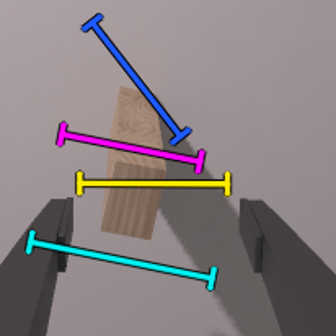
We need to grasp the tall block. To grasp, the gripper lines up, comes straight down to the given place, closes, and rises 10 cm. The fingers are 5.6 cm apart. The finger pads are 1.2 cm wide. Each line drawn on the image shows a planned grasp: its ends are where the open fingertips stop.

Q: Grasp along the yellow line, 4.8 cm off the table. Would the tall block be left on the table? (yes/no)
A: no
